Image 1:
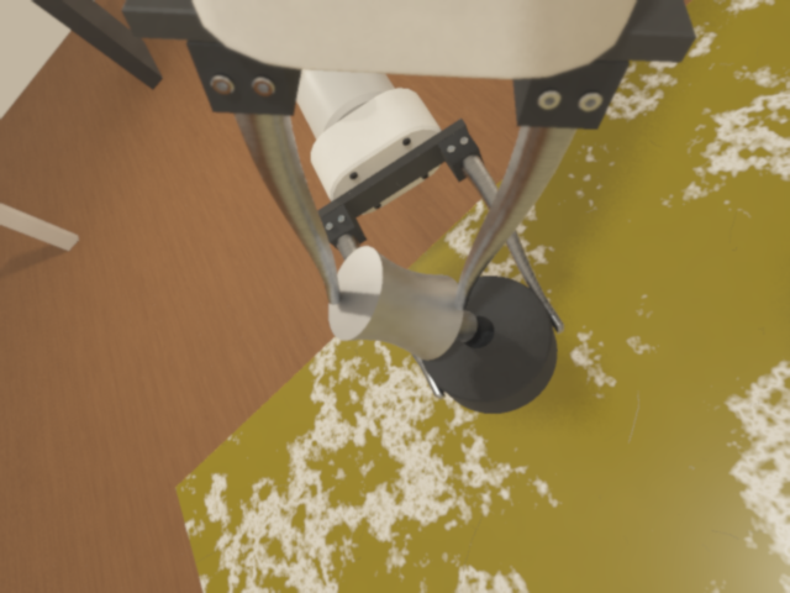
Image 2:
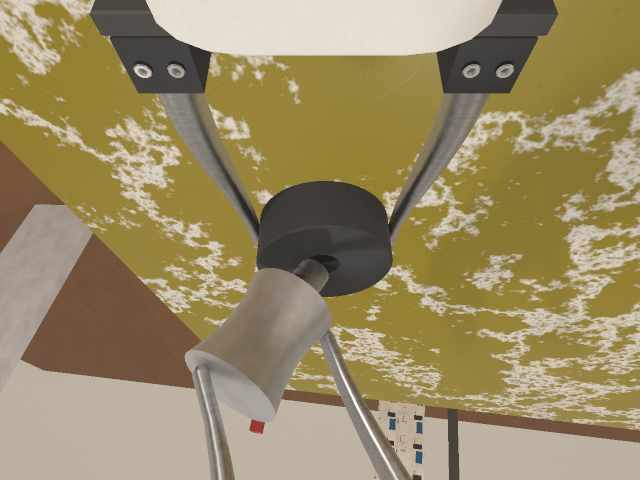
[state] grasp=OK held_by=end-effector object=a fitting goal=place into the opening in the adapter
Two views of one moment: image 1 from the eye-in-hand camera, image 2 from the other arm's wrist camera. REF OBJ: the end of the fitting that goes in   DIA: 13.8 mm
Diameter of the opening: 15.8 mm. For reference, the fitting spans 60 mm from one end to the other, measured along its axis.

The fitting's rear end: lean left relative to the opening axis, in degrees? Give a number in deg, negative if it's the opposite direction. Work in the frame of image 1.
31

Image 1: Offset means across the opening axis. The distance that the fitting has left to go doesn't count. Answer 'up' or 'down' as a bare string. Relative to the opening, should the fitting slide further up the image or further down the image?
down

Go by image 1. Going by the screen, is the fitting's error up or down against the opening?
The error is up on the screen.

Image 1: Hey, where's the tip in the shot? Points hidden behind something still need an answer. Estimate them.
(466, 327)

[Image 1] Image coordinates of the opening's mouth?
(477, 331)

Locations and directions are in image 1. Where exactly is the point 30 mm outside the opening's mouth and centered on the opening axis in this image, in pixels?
(460, 305)

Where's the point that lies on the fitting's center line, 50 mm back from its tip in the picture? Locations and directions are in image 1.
(375, 299)

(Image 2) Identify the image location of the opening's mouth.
(321, 264)

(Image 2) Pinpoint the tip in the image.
(315, 270)

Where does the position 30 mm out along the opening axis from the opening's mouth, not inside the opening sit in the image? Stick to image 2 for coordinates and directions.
(322, 328)

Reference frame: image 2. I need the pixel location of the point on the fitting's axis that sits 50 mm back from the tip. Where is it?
(247, 362)

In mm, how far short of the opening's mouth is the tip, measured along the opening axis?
4.5 mm

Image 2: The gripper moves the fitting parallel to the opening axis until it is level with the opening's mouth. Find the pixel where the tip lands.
(315, 261)

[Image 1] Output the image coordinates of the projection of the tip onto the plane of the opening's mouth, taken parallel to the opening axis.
(469, 330)
